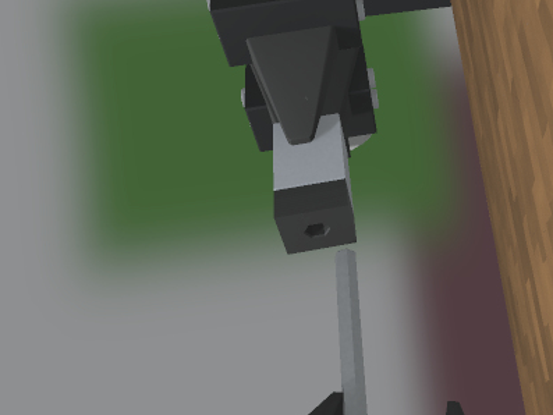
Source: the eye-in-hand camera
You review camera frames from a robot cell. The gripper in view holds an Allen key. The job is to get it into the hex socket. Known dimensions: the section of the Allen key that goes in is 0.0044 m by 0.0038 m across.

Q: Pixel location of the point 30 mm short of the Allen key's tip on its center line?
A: (354, 410)
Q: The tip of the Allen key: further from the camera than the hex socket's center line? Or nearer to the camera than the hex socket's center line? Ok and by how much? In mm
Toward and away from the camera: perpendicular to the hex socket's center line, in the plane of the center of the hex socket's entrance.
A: Further, 6.8 mm
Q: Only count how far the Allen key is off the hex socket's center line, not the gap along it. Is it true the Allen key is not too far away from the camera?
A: No
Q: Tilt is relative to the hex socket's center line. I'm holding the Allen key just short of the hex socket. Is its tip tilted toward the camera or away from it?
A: Toward the camera.
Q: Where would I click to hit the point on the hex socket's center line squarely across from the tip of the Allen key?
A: (317, 237)
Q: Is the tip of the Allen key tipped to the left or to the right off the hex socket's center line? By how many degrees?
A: Right, 2°
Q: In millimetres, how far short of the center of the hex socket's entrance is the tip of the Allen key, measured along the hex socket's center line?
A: 1.6 mm
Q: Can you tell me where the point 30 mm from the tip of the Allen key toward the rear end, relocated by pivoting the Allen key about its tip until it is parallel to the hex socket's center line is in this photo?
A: (359, 408)
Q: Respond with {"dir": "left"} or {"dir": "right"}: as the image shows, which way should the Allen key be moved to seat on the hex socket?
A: {"dir": "left"}
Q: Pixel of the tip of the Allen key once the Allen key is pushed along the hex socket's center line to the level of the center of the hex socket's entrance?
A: (344, 246)
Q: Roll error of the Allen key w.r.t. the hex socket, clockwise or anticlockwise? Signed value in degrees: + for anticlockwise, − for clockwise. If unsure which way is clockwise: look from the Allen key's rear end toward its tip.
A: 14
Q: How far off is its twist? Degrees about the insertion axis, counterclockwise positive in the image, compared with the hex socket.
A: +14
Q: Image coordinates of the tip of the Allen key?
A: (345, 253)
